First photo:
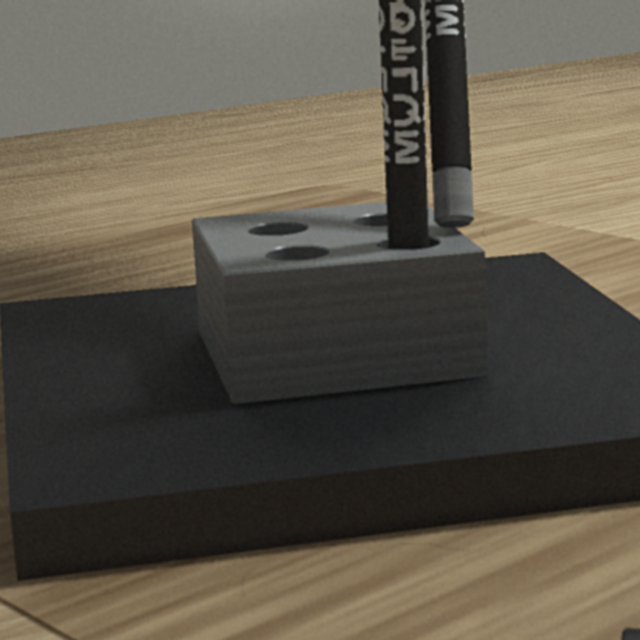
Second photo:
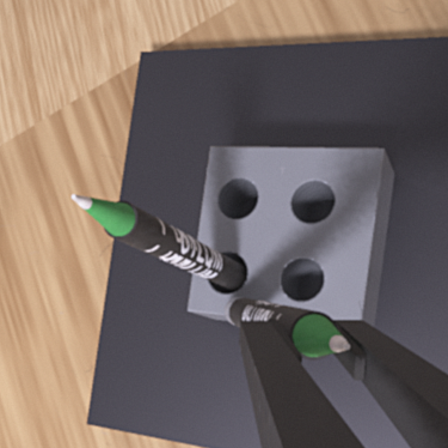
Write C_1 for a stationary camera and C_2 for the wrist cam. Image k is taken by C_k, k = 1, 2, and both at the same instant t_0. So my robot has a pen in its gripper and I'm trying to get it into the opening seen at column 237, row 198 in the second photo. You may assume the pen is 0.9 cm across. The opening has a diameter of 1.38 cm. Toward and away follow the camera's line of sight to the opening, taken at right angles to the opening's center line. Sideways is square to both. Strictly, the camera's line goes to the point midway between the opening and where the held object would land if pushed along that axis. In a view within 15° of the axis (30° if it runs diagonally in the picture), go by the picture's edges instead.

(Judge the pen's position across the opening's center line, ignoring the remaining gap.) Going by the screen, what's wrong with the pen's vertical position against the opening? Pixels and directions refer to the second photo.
It's low

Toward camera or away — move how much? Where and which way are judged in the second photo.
21 mm away from the camera.

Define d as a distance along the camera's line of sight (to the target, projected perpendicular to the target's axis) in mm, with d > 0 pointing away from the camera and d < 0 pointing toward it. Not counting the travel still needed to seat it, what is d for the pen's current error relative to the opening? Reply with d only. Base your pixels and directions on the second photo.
-21

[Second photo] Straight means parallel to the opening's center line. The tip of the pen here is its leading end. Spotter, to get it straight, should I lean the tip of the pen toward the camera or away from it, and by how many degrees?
Toward the camera, 26°
